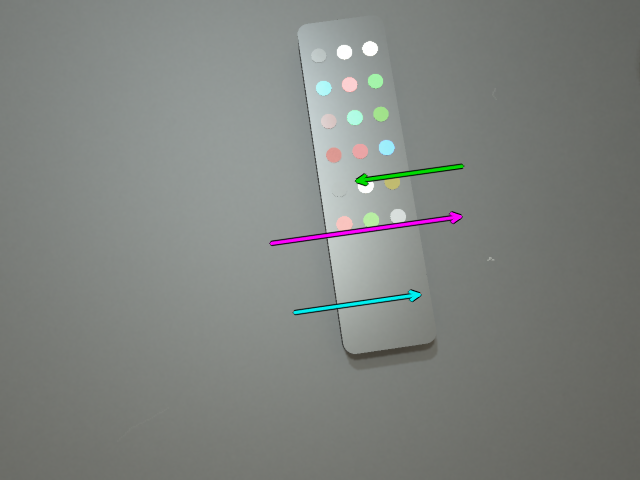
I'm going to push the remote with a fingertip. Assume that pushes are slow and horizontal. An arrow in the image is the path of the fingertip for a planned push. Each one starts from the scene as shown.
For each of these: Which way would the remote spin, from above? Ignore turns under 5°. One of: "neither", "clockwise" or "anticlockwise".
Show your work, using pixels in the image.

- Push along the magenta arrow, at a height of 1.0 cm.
Center of mass: [363, 181]
Path: [271, 243] to [459, 216]
Looking along the push, its line passes 2.3 cm right of the center of mass.
Pushing on the right turns it counterclockwise.
Answer: anticlockwise

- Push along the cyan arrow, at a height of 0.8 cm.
Center of mass: [363, 181]
Path: [295, 312] to [418, 294]
Looking along the push, its line passes 5.5 cm right of the center of mass.
Pushing on the right turns it counterclockwise.
Answer: anticlockwise
